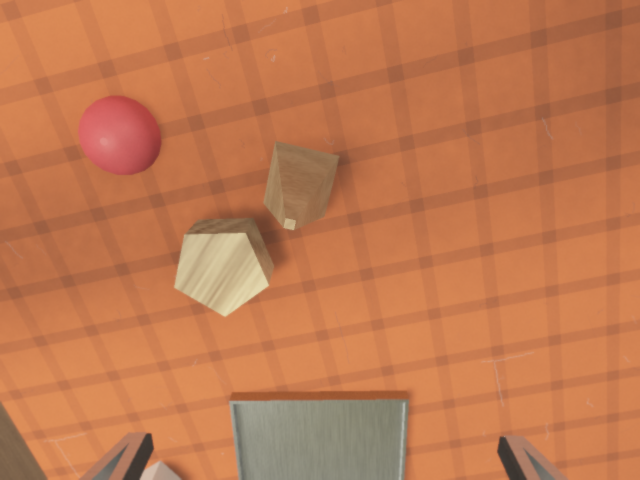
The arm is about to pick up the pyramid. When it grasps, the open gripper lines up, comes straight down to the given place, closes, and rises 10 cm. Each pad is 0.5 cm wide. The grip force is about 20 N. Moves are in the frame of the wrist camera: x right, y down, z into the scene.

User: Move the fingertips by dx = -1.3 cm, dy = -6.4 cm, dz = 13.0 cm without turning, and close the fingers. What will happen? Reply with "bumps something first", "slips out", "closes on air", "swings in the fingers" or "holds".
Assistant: holds

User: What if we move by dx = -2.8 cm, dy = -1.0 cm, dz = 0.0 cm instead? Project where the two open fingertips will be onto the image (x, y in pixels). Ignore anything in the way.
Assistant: (34, 399) and (377, 402)

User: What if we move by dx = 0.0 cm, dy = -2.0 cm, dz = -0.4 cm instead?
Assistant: (146, 358) and (505, 361)

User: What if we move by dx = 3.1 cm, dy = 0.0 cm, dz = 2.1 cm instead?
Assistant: (290, 406) and (577, 409)

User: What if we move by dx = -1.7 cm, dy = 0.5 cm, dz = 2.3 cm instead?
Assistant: (126, 419) and (407, 422)
